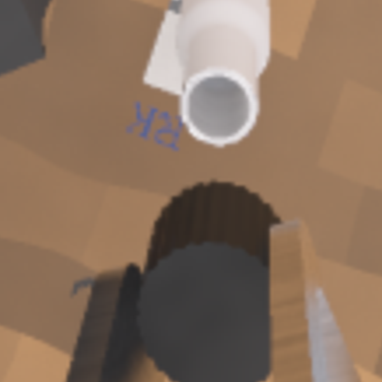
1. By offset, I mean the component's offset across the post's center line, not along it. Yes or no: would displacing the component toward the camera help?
Yes
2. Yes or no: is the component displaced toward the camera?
No
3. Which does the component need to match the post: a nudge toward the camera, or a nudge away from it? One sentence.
It needs a nudge toward the camera.
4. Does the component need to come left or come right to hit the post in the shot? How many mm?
Left, 1 mm
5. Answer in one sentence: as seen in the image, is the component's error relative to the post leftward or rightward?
Its error is rightward.
